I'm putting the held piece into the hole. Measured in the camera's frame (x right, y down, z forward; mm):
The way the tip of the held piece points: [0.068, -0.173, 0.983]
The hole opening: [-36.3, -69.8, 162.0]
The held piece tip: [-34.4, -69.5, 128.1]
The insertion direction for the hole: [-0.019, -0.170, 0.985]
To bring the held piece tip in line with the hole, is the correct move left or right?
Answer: left
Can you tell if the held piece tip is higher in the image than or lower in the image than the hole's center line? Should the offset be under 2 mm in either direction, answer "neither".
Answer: higher
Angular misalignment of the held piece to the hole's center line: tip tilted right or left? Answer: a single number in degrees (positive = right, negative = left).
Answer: 5
